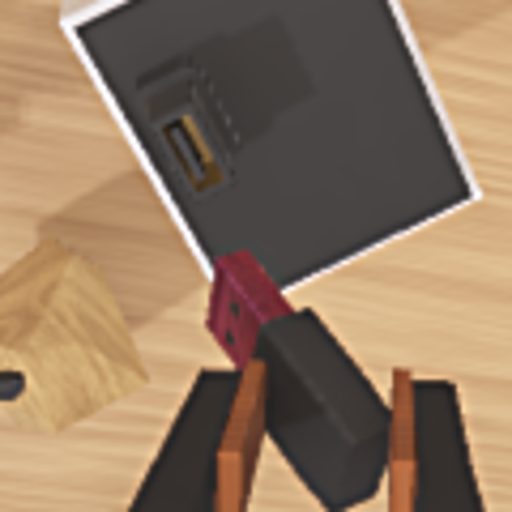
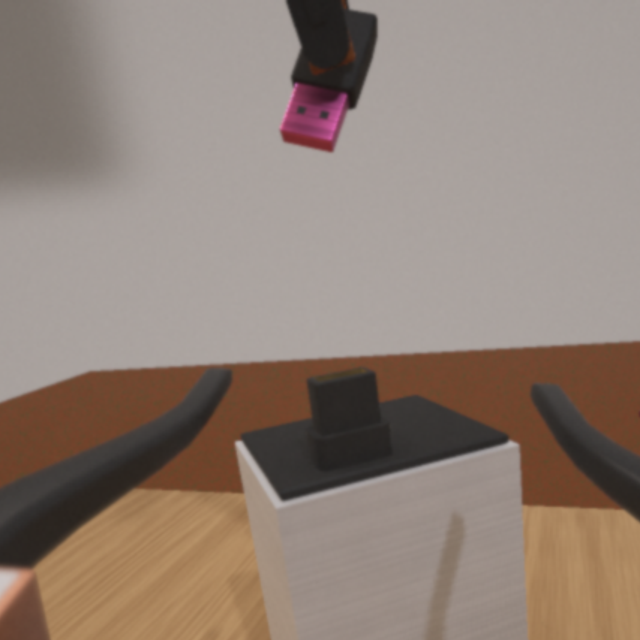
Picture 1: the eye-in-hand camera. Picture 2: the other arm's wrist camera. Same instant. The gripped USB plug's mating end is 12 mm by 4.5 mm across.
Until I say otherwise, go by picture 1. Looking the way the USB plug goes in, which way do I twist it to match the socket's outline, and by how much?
Counterclockwise, 28°

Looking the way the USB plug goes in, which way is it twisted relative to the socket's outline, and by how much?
Clockwise, 28°

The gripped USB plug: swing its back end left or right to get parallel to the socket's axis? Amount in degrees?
left, 23°

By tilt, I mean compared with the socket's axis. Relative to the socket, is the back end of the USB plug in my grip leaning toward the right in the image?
Yes

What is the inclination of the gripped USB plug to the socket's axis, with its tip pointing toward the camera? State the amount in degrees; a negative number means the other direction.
26

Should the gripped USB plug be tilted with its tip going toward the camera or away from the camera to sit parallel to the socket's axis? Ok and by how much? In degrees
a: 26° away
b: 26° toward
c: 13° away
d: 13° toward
a

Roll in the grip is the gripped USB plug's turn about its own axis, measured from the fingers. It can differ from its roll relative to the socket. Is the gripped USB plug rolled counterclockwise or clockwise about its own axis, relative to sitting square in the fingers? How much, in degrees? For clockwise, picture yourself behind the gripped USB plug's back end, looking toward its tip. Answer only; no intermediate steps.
clockwise, 12°

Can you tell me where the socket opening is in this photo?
[193, 154]

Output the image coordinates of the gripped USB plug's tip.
[224, 287]

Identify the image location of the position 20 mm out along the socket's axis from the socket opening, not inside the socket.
[200, 199]

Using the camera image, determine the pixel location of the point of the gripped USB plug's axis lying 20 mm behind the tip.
[311, 402]

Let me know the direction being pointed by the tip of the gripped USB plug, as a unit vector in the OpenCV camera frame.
[-0.56, -0.68, 0.48]

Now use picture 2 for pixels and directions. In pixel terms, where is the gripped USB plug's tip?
[306, 142]

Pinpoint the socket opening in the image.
[340, 374]

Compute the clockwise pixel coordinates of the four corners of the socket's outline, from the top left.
[312, 377], [360, 368], [368, 371], [319, 381]

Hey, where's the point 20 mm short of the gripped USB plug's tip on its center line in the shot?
[333, 63]

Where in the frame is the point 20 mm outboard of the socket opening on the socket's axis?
[329, 291]

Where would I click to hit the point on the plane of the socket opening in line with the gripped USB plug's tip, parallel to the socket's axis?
[336, 373]

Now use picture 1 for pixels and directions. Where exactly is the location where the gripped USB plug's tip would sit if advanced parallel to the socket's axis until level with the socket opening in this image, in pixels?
[201, 146]

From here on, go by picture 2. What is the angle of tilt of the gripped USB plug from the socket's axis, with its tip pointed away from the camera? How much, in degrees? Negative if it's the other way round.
-25
